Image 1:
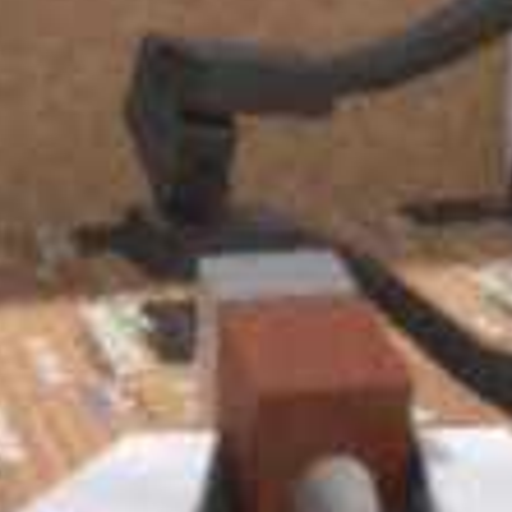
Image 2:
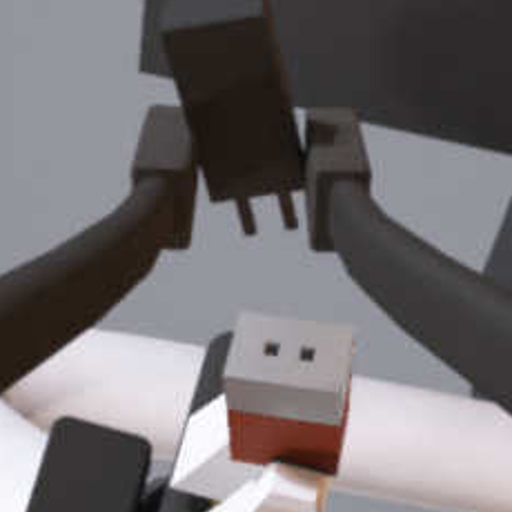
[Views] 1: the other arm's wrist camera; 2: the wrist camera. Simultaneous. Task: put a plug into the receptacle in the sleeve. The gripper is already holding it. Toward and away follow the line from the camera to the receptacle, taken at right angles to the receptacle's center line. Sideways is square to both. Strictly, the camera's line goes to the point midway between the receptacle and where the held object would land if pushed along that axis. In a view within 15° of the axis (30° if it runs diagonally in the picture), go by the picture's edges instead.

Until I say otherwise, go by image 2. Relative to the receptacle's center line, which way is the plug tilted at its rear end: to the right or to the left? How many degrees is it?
Left, 9.9°

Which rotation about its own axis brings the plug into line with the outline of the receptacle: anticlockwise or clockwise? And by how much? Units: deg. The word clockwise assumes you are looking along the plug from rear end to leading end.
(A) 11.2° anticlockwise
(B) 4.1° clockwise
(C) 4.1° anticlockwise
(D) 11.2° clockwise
D

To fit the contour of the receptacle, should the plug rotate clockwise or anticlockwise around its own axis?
Clockwise

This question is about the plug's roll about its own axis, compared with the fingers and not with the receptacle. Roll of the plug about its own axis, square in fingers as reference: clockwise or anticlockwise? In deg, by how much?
Clockwise, 0.8°

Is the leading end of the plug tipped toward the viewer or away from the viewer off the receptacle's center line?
Toward

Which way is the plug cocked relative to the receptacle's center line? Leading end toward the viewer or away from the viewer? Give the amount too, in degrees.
Toward, 6.0°

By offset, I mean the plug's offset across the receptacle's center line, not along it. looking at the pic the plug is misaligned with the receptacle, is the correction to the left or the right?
to the right

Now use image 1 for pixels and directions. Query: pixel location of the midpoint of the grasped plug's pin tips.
(217,214)

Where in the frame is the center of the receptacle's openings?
(263,345)

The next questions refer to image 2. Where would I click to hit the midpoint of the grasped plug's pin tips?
(271,228)

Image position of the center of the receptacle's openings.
(289,351)

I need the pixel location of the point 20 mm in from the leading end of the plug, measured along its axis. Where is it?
(236,97)

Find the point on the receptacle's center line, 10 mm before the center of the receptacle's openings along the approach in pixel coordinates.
(289,307)

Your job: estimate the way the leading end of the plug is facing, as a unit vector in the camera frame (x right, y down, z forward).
[0.21, 0.81, 0.55]

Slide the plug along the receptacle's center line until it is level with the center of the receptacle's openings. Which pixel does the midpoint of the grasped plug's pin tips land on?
(274,352)

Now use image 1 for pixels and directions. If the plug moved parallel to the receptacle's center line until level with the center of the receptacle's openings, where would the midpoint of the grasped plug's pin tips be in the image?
(271,323)
